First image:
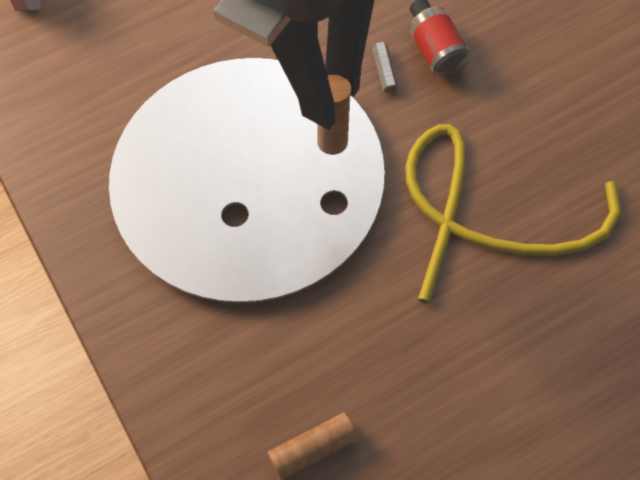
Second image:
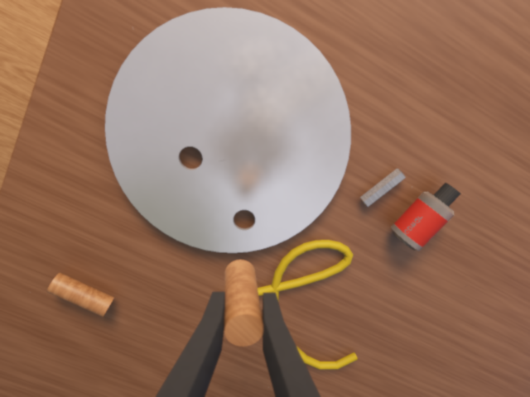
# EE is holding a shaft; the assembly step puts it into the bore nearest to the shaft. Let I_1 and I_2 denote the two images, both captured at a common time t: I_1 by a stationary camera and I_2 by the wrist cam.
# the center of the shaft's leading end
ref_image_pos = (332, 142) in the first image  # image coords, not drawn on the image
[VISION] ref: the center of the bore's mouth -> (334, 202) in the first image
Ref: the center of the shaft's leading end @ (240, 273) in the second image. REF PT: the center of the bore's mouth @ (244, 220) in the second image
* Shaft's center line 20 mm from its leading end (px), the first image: (333, 118)
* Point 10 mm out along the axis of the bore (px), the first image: (333, 194)
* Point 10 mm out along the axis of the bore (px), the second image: (243, 225)
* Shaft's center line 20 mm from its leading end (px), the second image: (241, 295)
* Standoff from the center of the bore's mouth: 68.7 mm
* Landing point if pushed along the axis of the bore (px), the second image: (243, 221)
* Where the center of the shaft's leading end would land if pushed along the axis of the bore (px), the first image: (334, 203)
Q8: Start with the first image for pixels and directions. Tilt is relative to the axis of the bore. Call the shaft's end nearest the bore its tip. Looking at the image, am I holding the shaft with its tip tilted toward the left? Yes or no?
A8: Yes
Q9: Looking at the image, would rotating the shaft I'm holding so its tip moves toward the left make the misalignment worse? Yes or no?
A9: Yes
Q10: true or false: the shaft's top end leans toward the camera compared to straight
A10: false
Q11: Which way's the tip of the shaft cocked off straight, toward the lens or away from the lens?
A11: Toward
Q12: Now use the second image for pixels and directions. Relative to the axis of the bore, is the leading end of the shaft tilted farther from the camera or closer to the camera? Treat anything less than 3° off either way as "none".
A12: none
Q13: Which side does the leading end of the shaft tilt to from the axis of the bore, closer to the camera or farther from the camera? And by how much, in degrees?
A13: 1° farther
